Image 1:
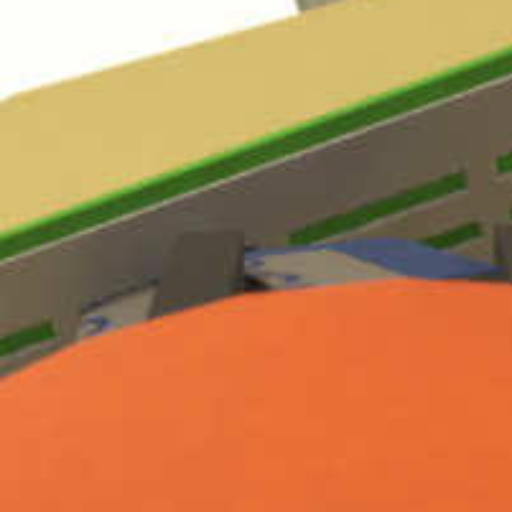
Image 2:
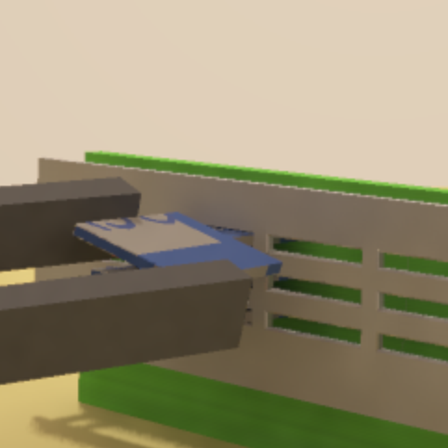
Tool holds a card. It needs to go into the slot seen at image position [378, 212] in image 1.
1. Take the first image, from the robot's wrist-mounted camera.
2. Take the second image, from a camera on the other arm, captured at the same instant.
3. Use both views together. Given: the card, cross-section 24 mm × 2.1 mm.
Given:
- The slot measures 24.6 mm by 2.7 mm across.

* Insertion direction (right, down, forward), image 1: [-0.10, -0.35, 0.93]
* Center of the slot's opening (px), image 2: (312, 250)
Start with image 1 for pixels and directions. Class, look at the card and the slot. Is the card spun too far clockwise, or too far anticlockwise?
clockwise
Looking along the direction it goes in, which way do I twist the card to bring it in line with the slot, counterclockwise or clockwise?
Twist it 18° counterclockwise.
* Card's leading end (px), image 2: (228, 242)
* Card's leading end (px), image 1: (302, 253)
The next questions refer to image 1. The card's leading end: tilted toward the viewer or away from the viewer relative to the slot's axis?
Away
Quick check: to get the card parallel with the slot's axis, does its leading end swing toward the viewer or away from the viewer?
Toward
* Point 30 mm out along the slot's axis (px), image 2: (186, 266)
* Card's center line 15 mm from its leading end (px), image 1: (345, 269)
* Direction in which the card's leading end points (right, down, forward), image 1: [-0.37, -0.20, 0.91]
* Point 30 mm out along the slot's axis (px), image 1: (407, 277)
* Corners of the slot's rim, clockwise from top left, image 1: (286, 235), (462, 171), (469, 190), (293, 253)
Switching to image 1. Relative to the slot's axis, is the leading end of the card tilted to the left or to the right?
Left
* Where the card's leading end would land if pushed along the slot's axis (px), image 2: (273, 236)
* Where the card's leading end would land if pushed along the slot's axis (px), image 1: (297, 231)
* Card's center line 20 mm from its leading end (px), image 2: (167, 251)
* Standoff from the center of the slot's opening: 11.1 mm
